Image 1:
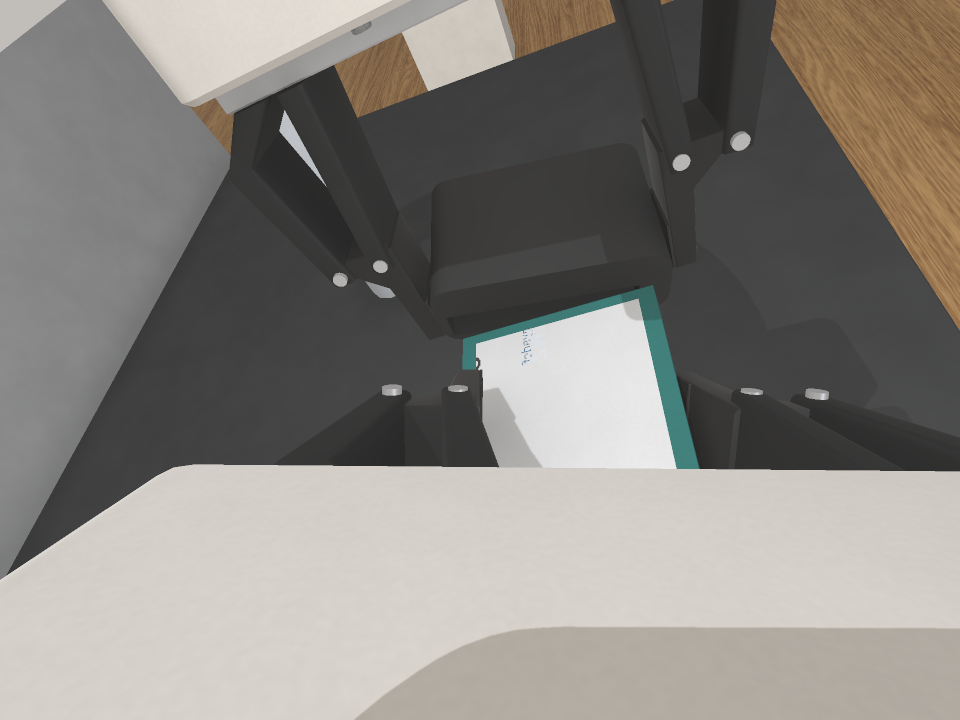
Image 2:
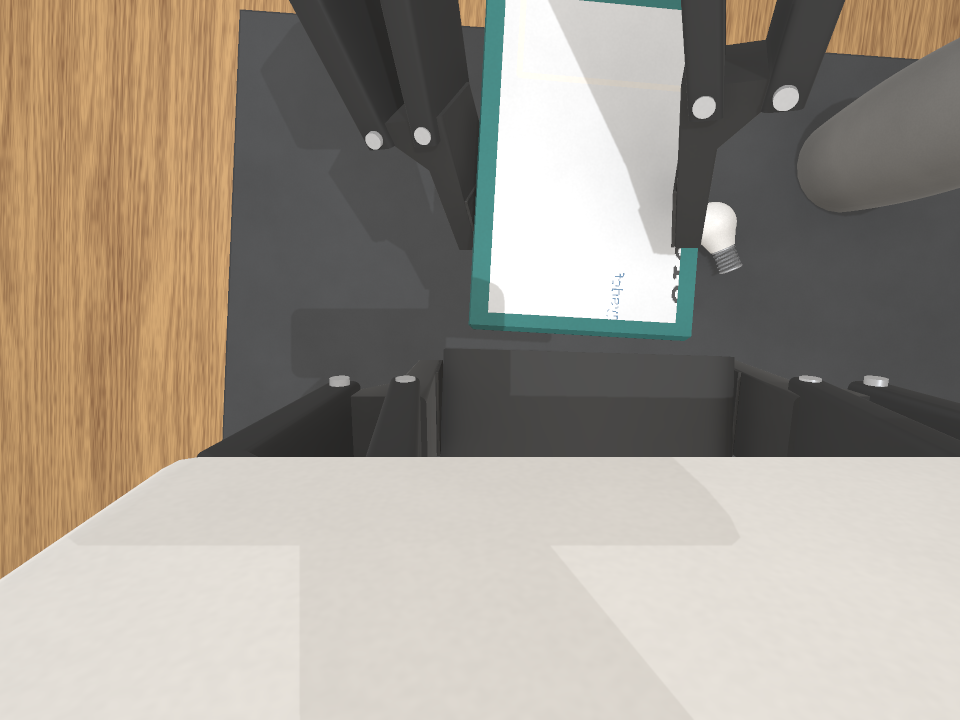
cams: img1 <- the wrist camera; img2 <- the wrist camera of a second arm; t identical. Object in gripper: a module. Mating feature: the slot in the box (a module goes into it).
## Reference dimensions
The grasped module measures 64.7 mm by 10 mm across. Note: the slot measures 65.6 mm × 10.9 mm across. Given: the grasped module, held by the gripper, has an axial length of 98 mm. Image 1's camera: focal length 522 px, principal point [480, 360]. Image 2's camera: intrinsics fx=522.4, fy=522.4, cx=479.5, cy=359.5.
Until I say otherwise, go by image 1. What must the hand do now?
Swing the module's tail end 4° further from the camera, pivoting on its tip. Roll it 12° clockwise, as seen from its tail end. Shift the module 4 mm to the left and 2 mm further from the camera. Then guide it straight in.
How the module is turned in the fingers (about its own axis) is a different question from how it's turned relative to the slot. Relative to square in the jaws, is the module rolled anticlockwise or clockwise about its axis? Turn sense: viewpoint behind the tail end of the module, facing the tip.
anticlockwise
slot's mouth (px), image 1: [541, 311]
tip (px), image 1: [556, 319]
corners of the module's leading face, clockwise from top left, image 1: [468, 337], [648, 285], [652, 300], [477, 348]
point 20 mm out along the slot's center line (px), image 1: [548, 360]
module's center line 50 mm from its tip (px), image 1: [570, 457]
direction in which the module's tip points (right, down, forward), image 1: [0.01, -0.82, 0.57]
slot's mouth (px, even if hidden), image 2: [591, 354]
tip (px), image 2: [577, 335]
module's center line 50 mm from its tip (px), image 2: [588, 164]
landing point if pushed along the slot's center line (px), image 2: [576, 354]
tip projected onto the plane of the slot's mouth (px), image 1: [554, 306]
